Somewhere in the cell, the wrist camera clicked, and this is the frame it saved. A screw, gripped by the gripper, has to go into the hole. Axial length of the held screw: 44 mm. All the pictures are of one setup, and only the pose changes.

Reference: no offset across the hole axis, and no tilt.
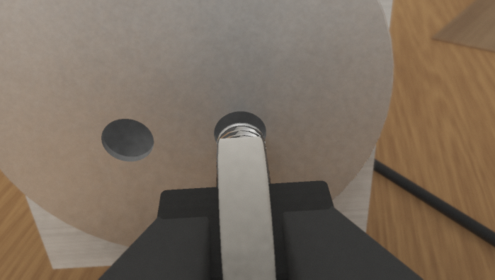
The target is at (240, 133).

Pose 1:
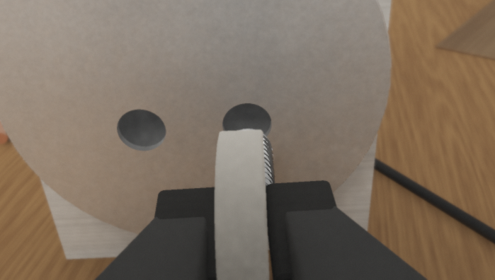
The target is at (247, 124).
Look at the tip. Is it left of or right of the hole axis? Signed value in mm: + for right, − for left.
0.0
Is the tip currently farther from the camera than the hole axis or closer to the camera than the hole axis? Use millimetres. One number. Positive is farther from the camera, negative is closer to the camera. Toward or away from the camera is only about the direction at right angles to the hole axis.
-0.1
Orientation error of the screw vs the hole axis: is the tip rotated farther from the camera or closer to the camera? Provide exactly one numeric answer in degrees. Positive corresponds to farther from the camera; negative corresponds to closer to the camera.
+3
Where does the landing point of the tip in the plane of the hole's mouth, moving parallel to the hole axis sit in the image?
(246, 124)
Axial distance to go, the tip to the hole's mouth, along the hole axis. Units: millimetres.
9.5 mm

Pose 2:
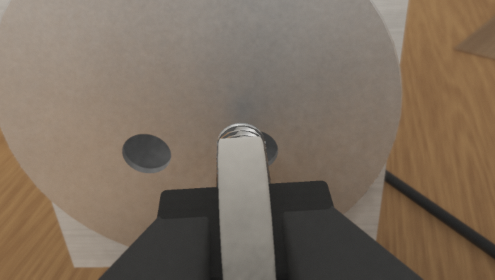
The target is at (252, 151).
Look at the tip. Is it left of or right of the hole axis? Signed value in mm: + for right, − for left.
-2.6
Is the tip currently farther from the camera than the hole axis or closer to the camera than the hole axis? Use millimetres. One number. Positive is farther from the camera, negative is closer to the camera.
-6.1
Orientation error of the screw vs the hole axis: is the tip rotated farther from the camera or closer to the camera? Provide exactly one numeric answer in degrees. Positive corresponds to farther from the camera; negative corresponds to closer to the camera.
0
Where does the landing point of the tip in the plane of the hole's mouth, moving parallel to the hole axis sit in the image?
(241, 127)
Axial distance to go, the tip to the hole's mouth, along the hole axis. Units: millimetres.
5.2 mm

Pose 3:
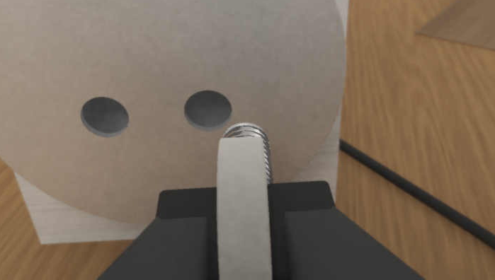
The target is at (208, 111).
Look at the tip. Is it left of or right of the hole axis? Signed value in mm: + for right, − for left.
+7.8
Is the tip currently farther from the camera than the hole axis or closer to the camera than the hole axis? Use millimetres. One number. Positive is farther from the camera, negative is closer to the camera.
-0.6
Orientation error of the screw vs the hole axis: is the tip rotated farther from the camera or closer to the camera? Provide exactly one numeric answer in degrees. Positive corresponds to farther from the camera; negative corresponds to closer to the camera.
0
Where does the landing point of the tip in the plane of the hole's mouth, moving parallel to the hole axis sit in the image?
(242, 109)
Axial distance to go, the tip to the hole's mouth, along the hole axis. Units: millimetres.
12.9 mm

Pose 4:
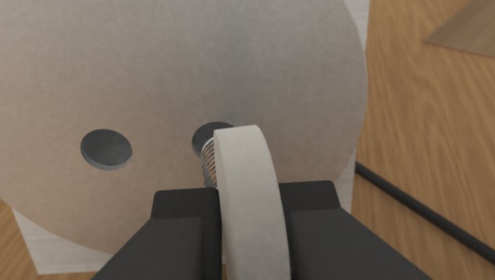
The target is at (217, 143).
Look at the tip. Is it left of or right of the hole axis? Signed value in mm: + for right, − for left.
+1.4
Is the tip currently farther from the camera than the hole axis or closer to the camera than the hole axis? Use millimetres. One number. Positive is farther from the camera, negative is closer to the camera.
+0.3
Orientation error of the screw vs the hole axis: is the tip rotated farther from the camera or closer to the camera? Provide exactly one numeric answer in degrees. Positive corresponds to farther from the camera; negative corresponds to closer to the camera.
+8
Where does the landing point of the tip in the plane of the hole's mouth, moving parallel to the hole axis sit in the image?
(224, 144)
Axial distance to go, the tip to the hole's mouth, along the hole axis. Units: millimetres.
3.3 mm

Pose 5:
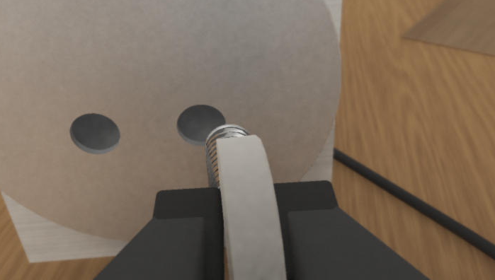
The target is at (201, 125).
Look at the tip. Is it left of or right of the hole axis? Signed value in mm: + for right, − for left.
+5.6
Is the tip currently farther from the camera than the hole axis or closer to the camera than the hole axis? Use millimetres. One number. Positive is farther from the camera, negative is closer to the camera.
-1.5
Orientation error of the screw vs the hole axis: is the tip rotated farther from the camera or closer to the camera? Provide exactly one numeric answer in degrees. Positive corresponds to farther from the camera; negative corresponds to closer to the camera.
+1
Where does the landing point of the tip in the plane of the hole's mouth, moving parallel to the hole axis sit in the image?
(226, 118)
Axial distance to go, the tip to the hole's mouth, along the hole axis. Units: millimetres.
9.6 mm

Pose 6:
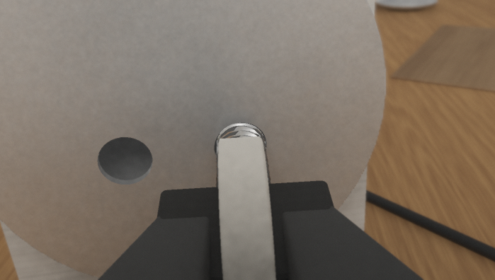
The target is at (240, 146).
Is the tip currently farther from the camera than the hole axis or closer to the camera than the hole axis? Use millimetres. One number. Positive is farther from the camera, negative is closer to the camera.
-1.6
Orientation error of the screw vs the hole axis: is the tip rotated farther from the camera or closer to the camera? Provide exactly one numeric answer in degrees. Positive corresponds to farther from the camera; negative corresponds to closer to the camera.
-6
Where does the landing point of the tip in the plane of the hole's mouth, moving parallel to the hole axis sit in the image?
(240, 139)
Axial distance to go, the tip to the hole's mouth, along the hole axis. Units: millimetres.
1.0 mm

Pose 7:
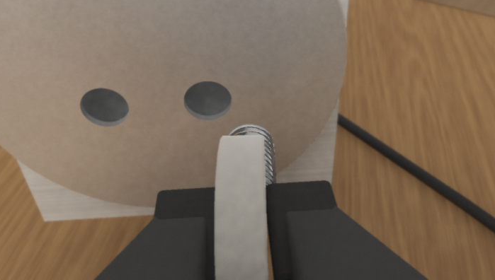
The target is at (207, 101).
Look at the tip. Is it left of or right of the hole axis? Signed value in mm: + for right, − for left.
+8.7
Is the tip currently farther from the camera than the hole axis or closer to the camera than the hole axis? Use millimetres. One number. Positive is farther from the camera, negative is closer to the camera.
+0.4
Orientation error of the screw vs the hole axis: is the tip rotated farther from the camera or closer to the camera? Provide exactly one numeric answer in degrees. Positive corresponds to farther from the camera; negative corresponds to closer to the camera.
+7
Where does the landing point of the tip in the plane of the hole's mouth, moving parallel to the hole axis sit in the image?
(246, 101)
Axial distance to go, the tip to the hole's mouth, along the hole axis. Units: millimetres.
14.5 mm
